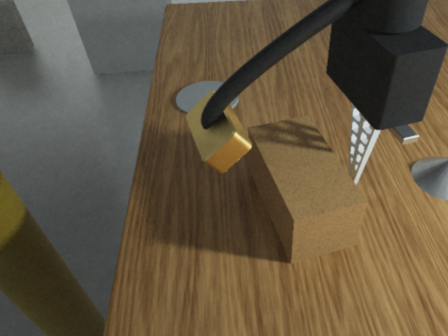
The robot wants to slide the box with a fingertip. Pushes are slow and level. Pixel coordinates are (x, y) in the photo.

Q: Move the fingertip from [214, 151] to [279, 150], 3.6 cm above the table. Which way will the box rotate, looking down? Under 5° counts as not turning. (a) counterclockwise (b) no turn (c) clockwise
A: c
